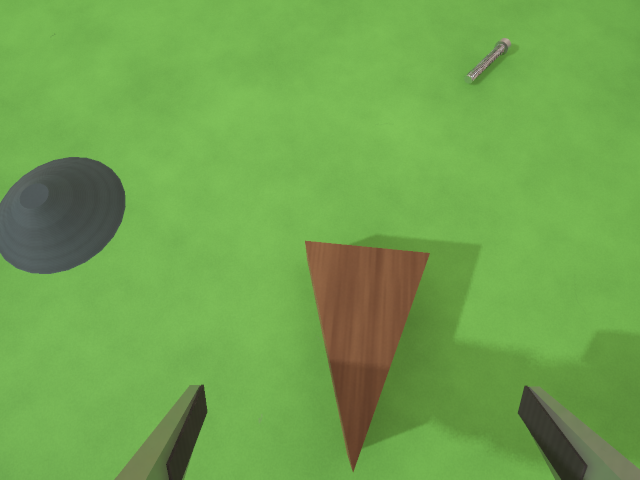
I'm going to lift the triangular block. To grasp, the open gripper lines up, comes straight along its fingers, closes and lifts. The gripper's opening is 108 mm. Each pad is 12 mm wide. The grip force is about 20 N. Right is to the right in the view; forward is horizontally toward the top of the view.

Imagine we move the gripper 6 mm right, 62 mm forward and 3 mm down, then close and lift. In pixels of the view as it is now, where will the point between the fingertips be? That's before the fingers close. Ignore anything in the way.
(371, 234)

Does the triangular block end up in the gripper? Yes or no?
No

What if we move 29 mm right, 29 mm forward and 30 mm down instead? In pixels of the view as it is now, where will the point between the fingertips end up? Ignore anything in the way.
(417, 323)

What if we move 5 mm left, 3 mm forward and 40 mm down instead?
(341, 383)

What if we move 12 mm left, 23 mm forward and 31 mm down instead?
(325, 336)

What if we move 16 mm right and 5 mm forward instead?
(408, 384)

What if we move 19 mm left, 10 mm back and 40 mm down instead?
(311, 415)

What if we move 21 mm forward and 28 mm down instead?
(353, 342)

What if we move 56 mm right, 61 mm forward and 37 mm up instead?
(552, 187)
